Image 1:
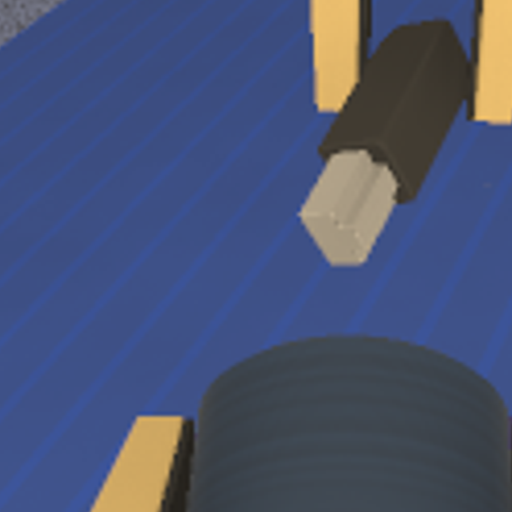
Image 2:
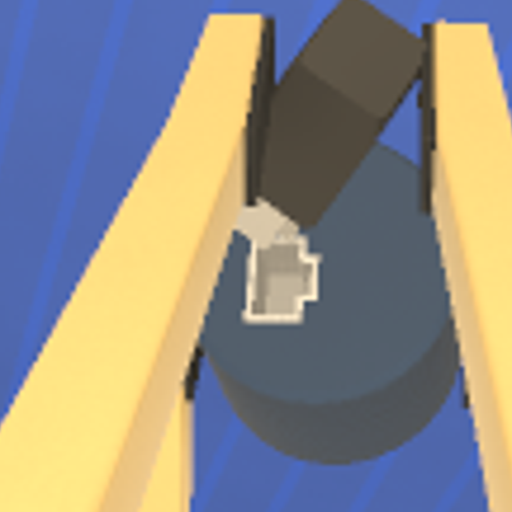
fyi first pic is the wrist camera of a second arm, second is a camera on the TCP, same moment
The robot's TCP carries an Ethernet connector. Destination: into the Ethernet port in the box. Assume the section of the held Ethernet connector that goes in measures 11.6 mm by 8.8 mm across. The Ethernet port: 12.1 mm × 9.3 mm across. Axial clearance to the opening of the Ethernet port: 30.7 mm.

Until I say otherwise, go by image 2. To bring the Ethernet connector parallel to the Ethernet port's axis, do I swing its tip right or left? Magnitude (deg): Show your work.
Tip at [267, 207]
30 mm back along its center line: [323, 120]
If it were straight, that would be at [240, 114]
The difference has a component of 77.8 px right
At about 7.76 px/mm, that's 77.8 / 7.76 = 10.0 mm
Its back end leans asin(10.0 / 30) = 19° that way, so its tip points left
So: 19° right
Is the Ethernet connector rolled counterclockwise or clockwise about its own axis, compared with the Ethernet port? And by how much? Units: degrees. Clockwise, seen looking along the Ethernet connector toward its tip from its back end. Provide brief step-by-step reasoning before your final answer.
Across its tip, its midline runs from [243, 189] to [292, 224]
Matched to the Ethernet port, that would run from [238, 202] to [297, 211]
So it's rolled about 28° clockwise
So: 28° clockwise
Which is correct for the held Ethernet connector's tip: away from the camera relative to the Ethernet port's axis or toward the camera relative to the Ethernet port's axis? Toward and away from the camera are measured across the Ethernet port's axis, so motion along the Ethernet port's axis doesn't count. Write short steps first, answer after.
Image 2: tip at [267, 207], Ethernet port at [276, 277]
Image 1: tip at [330, 240], Ethernet port at [307, 405]
Let g be the gap along the axis, d the offset away from image 2's camera, and s the offset to the right in image 2
s ≈ 2.0 mm
In image 2 it looks 9.9 mm out along the axis: 0.37 g + 0.93 d - 0.01 s = 9.9
In image 1 it looks 26.5 mm out along the axis: 0.85 g - 0.5 d - 0.15 s = 26.5
Solving: g = 30.6 mm, d = -1.5 mm
So: Toward
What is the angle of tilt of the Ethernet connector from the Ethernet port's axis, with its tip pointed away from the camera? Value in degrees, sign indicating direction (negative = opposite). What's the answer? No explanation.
7
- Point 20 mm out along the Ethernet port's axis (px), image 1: [313, 295]
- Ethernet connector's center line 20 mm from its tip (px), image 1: [376, 156]
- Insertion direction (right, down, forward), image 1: [-0.02, 0.77, -0.63]
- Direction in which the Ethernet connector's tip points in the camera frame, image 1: [-0.37, 0.71, -0.59]
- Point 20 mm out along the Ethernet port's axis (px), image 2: [261, 230]
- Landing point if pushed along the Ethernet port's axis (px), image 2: [290, 282]
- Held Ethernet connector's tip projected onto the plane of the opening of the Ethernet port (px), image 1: [323, 403]
